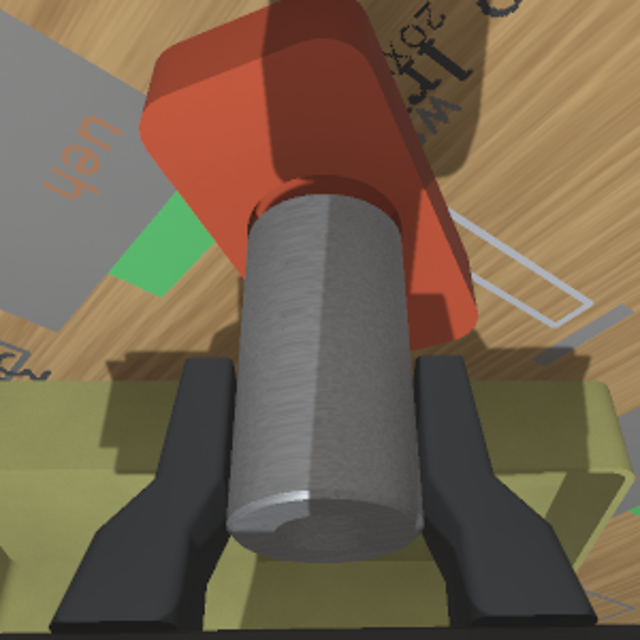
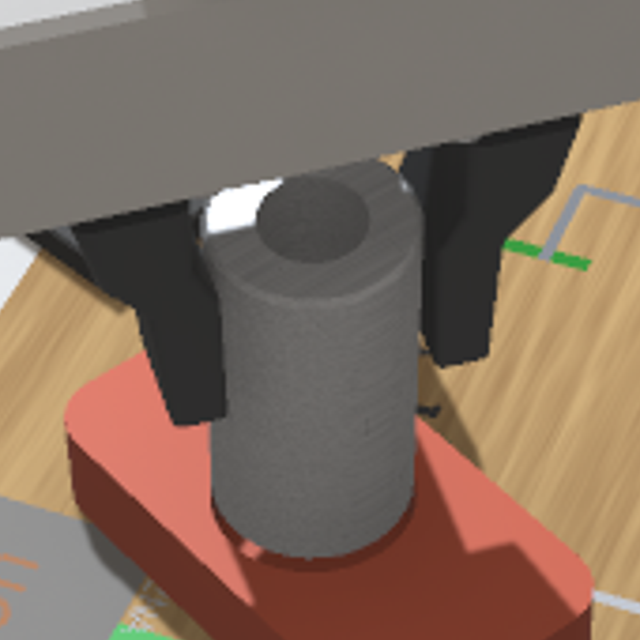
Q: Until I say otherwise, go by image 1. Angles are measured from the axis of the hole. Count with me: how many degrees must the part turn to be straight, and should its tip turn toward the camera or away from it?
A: 5 degrees, away from the camera.
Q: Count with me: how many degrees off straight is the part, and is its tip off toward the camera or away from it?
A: 5 degrees, toward the camera.
